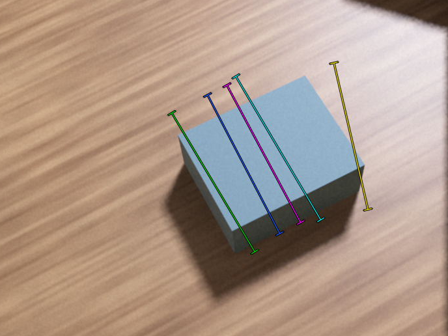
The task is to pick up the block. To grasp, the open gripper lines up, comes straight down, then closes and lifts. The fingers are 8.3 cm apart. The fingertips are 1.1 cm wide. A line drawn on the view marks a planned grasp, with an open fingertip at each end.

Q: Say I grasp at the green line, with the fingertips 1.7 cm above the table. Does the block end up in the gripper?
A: Yes.
